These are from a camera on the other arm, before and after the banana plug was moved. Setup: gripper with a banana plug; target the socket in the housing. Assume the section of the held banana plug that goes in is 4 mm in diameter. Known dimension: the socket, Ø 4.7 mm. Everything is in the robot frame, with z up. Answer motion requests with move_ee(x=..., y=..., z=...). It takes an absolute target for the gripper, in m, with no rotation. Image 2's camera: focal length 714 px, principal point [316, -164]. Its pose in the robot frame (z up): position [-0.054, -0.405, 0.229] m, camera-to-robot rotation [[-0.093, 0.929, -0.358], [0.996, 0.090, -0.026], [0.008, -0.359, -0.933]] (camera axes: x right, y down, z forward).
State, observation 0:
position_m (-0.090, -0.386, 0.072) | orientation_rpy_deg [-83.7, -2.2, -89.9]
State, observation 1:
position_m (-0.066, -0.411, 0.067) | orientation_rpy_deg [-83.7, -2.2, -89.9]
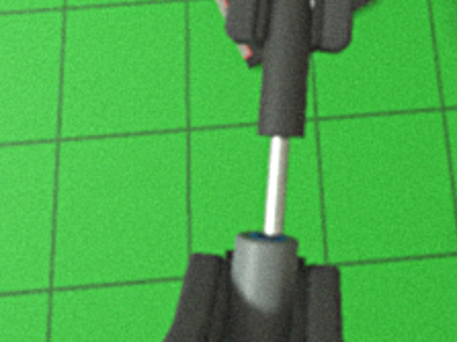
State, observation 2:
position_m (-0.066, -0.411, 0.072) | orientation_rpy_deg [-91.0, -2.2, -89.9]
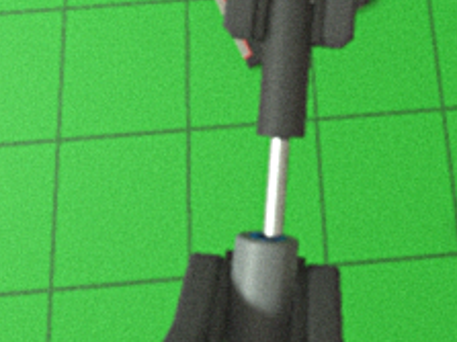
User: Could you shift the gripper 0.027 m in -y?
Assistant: move_ee(x=-0.066, y=-0.438, z=0.072)
